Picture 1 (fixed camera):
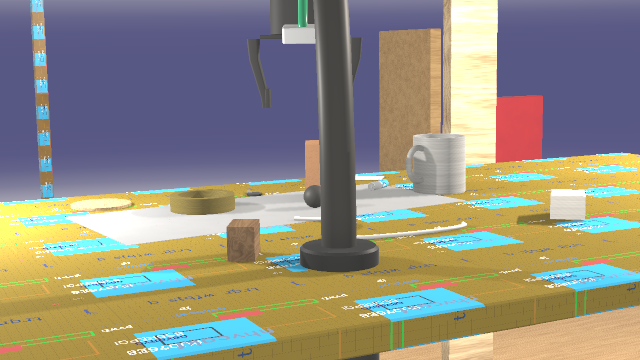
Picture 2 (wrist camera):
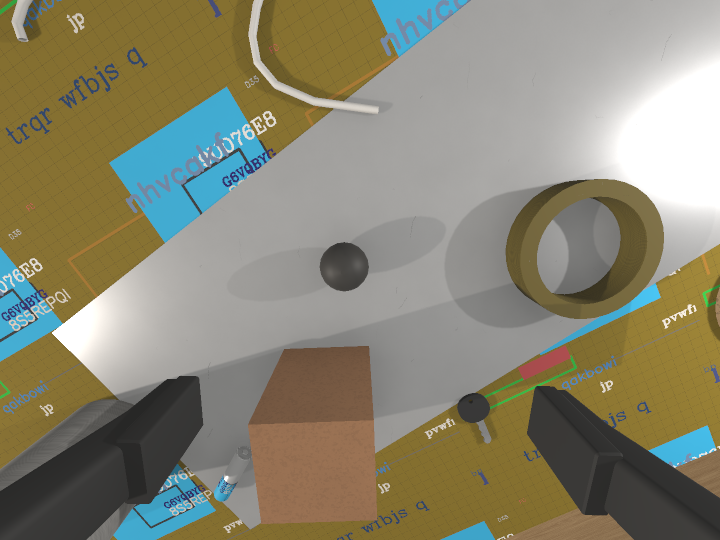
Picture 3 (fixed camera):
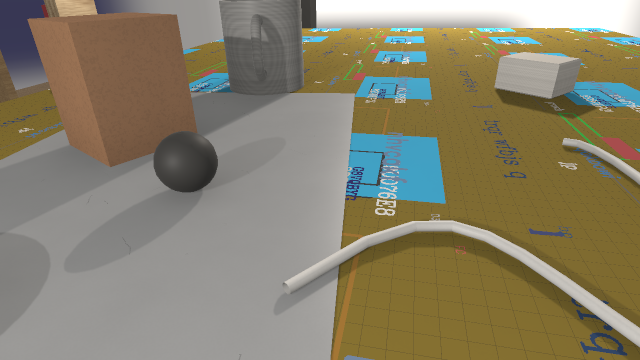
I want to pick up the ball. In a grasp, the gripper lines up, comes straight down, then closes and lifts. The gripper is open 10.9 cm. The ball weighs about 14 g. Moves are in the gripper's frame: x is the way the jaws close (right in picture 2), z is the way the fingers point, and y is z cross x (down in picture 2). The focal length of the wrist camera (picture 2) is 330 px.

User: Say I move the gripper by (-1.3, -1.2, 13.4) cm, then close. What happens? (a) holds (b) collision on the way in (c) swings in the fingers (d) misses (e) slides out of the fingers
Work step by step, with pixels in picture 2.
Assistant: Open fingertips: (269, 271) and (421, 275)
Their height above the table: 1.9 cm
Way in: clear.
The fingers overlap it by 1.6 cm from their tips.
Width at the pads: 3.4 cm
Once gripped, the pads press on it about 10° from head-on.
Weight: about 14 g
Center of mass: (344, 266), 0.5 cm horizontally from the middle of where it's gripped
The pads can hold that.
Answer: a
